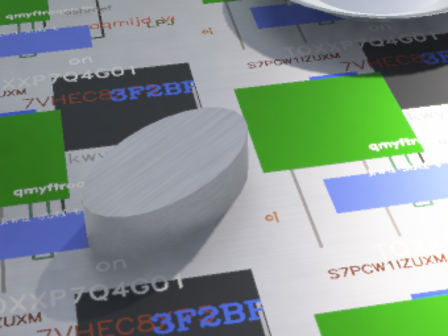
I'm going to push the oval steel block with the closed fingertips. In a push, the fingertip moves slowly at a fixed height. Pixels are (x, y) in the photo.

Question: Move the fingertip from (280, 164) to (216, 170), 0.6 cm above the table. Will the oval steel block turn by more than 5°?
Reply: Yes
